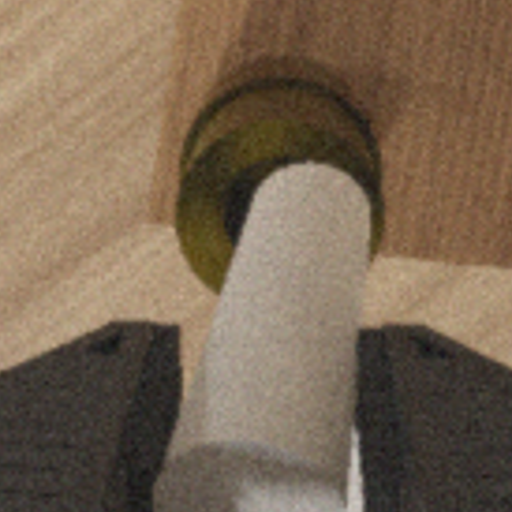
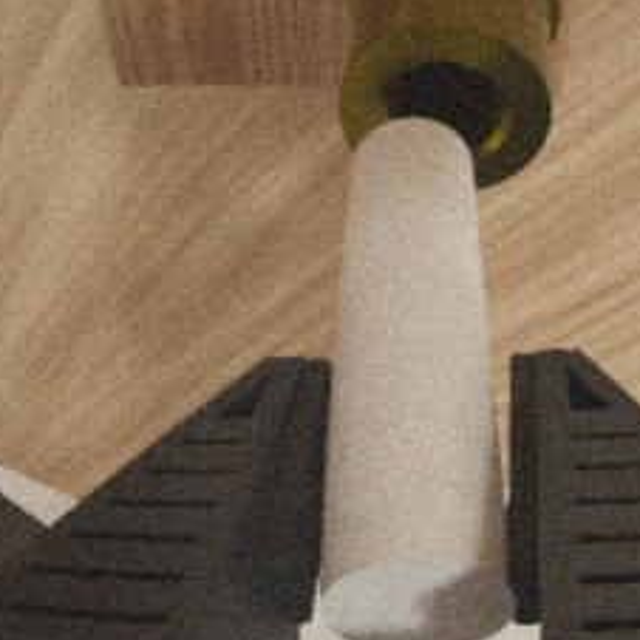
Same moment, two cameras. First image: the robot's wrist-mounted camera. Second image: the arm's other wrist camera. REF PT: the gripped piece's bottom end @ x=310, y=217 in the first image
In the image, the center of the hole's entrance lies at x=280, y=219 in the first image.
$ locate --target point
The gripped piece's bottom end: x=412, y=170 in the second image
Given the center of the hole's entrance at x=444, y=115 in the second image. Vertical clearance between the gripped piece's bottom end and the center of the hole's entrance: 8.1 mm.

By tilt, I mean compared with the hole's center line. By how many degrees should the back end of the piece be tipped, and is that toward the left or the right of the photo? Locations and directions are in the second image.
3.9°, toward the left.

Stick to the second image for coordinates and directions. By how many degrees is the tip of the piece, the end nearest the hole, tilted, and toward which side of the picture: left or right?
3.9° to the left

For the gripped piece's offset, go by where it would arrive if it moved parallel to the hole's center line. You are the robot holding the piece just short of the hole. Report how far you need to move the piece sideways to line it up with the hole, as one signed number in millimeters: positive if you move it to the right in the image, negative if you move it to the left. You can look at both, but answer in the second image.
+3.4 mm

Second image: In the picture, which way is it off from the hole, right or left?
left

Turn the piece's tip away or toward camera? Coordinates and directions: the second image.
toward

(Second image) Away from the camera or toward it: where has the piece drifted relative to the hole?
Away from it

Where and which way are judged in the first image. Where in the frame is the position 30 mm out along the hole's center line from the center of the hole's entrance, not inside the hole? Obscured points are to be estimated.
x=279, y=288

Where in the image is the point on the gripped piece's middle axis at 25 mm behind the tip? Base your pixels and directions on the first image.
x=293, y=304

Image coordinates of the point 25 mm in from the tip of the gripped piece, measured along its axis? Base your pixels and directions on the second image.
x=411, y=292

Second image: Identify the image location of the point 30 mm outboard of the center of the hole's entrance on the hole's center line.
x=428, y=279

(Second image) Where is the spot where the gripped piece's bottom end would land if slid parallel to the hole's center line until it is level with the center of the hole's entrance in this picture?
x=417, y=131

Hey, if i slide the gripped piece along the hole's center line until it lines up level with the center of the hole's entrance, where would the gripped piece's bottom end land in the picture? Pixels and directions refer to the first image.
x=309, y=201

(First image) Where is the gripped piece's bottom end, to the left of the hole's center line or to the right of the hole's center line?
right

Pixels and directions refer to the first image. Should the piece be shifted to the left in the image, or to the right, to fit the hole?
It should be shifted to the left.

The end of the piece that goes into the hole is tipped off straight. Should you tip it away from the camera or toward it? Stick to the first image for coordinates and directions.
away
